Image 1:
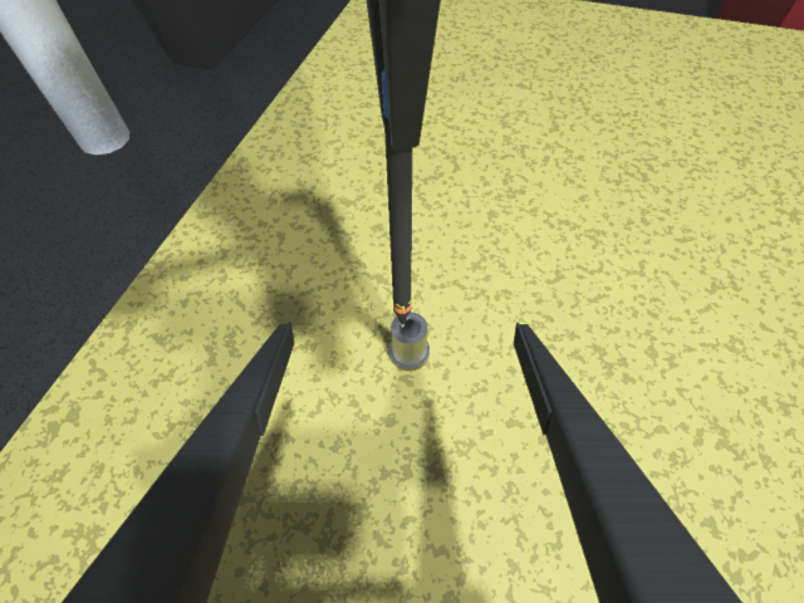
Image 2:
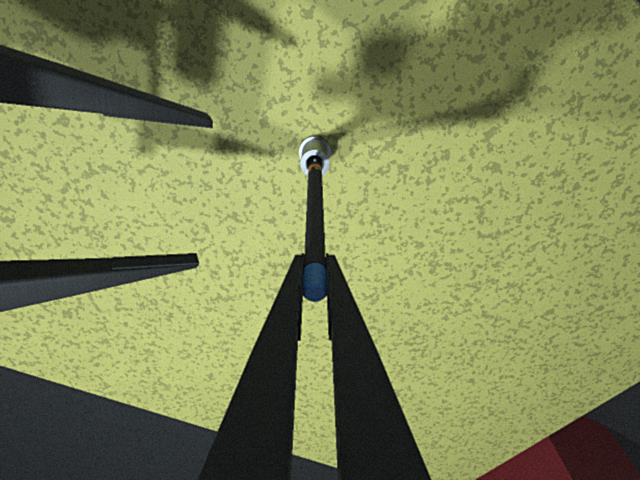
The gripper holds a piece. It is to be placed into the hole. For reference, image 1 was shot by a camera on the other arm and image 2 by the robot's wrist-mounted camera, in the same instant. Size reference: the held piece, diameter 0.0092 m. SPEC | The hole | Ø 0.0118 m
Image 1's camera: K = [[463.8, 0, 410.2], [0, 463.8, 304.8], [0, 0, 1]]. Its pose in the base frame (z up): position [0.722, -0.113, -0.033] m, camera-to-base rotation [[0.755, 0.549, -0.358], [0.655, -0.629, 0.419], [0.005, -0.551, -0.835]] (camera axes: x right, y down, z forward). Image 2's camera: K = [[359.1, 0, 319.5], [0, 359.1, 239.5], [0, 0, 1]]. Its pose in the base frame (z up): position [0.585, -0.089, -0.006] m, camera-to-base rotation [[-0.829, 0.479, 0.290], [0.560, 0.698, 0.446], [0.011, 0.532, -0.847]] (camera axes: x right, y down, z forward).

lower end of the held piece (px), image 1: (402, 326)
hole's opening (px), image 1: (409, 327)
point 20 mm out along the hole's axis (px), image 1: (409, 307)
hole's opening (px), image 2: (314, 164)
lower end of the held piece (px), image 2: (315, 160)
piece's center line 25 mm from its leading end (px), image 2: (315, 173)
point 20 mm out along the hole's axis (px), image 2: (314, 174)
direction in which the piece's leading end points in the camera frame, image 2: [-0.01, -0.53, 0.85]
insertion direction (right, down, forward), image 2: [-0.01, -0.53, 0.85]
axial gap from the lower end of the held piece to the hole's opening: 2 mm
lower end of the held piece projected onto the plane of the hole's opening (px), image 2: (315, 158)
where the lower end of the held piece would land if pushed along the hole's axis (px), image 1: (402, 328)
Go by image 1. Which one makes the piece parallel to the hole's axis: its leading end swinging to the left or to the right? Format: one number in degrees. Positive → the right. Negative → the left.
0
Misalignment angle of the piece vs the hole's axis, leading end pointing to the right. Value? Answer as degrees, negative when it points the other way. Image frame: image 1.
0
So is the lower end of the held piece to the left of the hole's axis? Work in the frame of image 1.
yes
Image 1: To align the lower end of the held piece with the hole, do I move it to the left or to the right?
right
